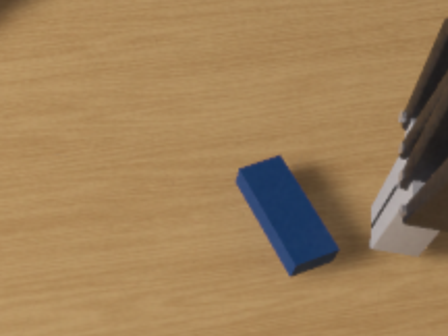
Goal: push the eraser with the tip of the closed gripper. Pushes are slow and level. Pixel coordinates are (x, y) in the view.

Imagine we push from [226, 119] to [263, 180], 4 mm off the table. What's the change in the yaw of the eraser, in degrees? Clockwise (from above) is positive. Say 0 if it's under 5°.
0
